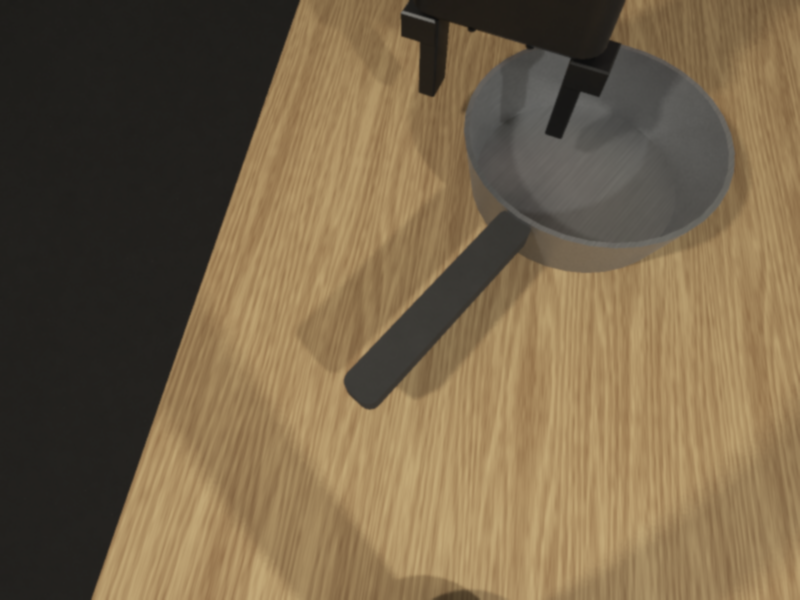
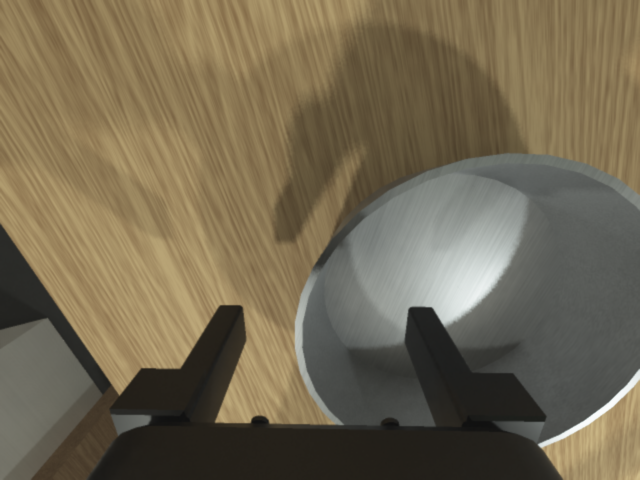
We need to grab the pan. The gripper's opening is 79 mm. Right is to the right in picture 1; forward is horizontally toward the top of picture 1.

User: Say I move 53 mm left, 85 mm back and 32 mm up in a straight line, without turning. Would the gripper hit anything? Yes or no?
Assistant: No
